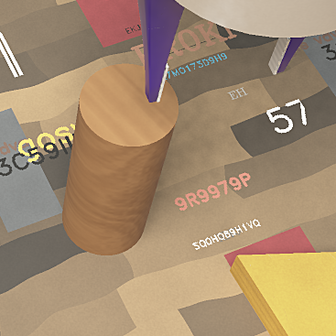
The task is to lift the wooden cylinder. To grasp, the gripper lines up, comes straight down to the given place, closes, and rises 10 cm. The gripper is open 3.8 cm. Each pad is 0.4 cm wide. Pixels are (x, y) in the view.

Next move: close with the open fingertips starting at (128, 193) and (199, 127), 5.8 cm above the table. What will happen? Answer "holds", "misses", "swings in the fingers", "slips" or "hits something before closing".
slips
